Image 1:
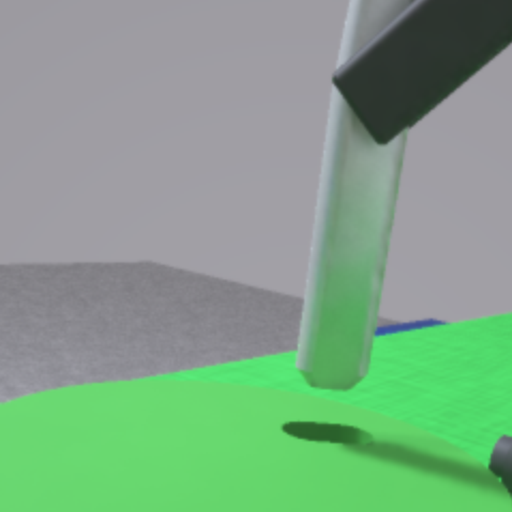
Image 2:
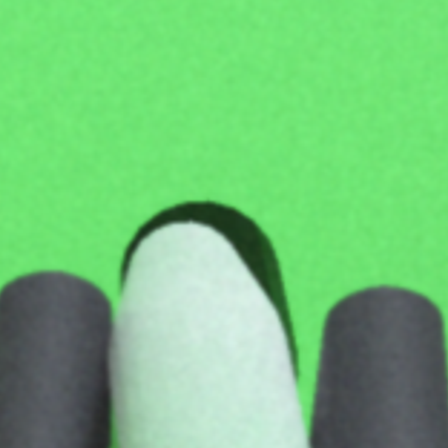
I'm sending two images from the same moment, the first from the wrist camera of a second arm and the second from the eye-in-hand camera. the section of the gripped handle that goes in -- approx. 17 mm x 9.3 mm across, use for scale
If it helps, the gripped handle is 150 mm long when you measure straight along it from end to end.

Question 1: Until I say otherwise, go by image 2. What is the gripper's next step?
It's lined up and straight, so push it straight in.
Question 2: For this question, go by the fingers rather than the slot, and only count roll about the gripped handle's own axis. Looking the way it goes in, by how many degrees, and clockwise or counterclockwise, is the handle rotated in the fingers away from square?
It's rotated 14° counterclockwise away from square.
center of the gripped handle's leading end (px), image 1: (329, 386)
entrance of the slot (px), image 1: (327, 432)
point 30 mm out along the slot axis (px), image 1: (346, 306)
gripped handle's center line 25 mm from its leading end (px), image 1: (345, 277)
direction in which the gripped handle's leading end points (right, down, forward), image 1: [-0.13, 0.94, 0.33]
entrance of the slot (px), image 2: (209, 323)
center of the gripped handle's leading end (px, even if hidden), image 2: (193, 321)
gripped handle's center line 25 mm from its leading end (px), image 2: (199, 352)
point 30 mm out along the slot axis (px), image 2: (217, 360)
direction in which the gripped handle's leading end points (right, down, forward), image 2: [0.01, 0.02, 1.00]
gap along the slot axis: 11 mm
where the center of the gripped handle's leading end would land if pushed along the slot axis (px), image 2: (192, 309)
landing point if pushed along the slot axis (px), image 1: (322, 433)
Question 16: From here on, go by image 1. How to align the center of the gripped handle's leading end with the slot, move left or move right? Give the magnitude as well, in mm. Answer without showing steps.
1 mm right
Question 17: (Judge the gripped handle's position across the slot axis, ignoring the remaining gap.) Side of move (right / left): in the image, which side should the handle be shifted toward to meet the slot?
Right
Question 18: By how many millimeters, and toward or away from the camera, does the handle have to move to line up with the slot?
2 mm away from the camera.
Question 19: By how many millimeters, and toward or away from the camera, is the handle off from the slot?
2 mm toward the camera.
